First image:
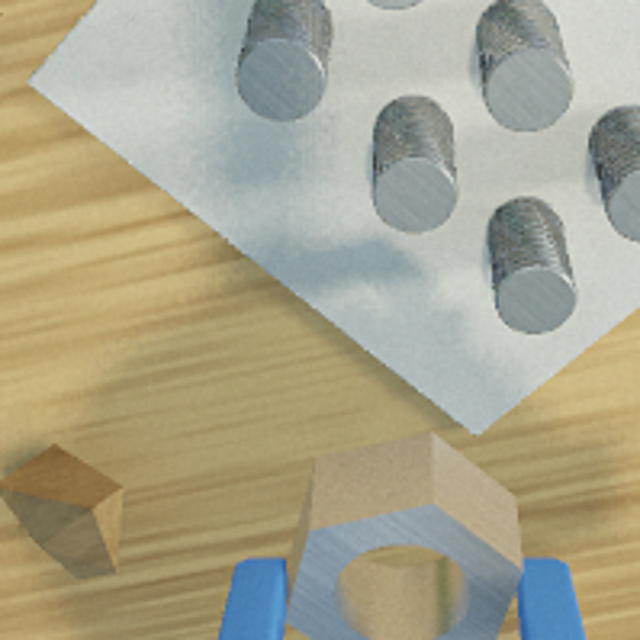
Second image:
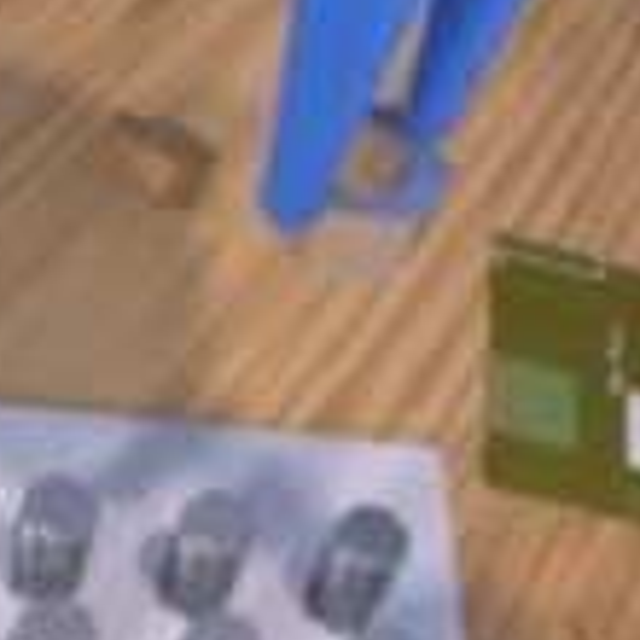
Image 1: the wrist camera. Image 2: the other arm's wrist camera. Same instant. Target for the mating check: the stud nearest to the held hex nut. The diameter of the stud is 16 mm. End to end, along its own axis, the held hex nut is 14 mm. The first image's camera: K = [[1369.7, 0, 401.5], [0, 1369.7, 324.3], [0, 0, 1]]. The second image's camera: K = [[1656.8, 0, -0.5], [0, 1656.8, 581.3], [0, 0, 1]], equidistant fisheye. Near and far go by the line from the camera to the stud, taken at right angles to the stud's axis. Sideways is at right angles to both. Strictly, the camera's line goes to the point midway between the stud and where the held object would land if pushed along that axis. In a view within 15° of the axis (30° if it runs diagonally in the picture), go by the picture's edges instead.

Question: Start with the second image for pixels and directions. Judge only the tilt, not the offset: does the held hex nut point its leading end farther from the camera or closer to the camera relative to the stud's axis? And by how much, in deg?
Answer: 0°
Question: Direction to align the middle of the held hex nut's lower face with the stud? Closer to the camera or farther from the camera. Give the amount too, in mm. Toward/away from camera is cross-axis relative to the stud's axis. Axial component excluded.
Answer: Closer, 2 mm
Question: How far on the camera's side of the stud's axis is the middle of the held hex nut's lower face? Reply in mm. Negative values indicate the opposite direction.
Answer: -2
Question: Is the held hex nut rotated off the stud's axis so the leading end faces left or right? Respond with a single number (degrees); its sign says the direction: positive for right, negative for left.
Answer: 0
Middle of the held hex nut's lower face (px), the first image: [402, 520]
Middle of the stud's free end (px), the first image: [414, 197]
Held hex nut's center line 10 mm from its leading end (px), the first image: [402, 574]
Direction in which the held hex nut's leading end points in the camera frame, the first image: [0.00, -0.55, 0.84]
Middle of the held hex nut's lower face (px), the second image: [341, 215]
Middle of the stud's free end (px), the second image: [221, 520]
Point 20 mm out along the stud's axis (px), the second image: [242, 463]
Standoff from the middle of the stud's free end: 88 mm
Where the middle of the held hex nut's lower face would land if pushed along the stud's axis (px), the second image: [228, 514]
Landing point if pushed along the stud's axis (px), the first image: [402, 197]
